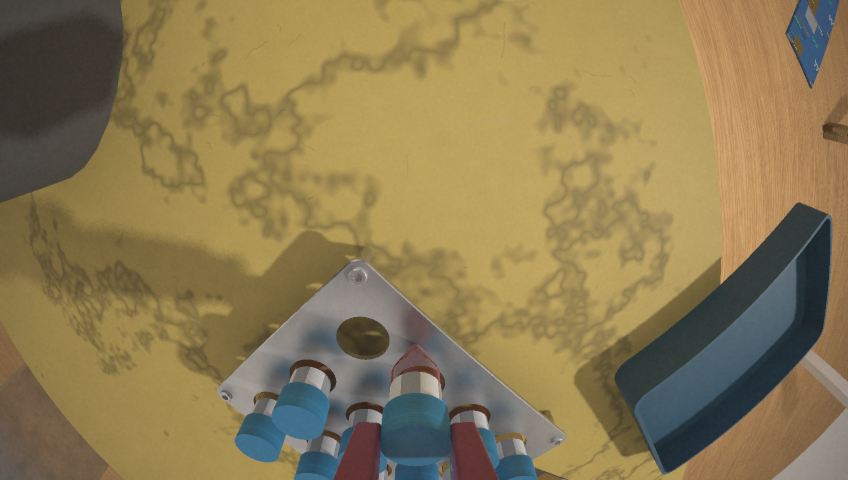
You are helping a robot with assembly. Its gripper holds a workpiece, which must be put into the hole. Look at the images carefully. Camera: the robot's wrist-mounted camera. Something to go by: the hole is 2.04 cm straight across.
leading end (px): [415, 348]
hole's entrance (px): [362, 339]
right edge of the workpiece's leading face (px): [420, 349]
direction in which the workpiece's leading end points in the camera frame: [0.00, -0.33, 0.94]
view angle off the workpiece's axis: 38 deg
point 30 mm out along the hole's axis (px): [350, 394]
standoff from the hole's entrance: 1.1 mm
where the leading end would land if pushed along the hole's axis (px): [415, 346]
